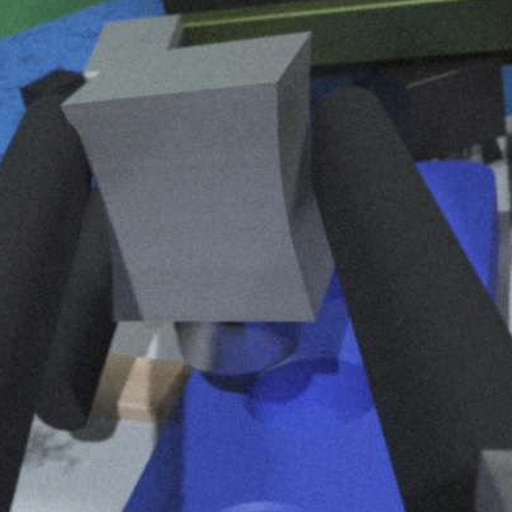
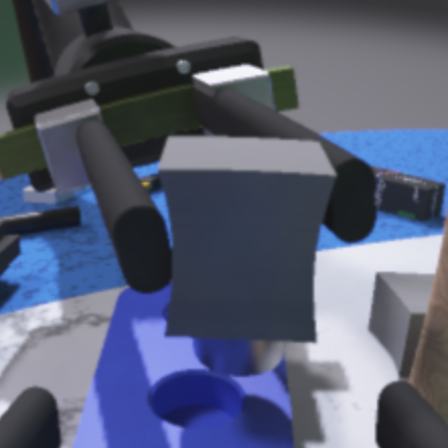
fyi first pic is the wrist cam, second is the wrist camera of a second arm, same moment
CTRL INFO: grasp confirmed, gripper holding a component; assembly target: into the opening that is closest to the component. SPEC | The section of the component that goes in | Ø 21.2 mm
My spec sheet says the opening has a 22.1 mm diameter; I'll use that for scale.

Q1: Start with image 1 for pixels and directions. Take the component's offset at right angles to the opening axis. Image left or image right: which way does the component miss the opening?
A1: Image left

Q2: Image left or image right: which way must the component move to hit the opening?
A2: Image right
